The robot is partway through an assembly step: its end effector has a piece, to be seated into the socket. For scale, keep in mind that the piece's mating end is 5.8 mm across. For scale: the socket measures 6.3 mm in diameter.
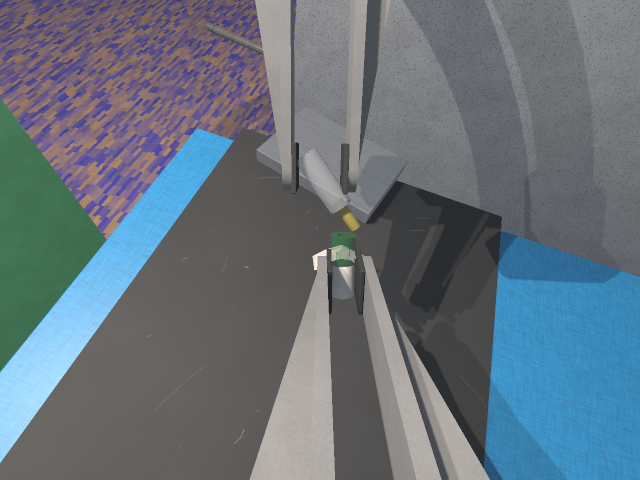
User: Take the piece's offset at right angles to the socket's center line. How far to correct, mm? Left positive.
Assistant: 6.1 mm
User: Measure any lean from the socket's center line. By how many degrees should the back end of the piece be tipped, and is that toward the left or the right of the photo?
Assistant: 35°, toward the right.
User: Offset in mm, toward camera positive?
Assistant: -5.7 mm
